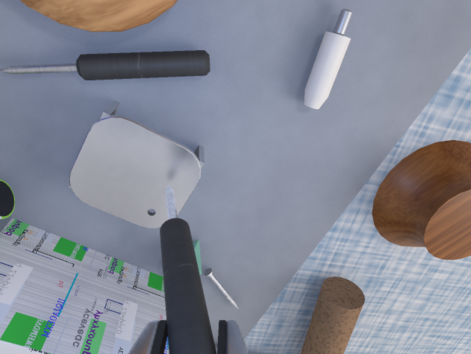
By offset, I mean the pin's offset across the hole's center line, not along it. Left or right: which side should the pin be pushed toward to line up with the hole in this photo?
left
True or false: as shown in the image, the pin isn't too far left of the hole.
True
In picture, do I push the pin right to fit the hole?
No
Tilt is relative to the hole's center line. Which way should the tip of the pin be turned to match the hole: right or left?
Right
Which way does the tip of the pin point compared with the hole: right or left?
Left
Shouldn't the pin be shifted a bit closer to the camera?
No
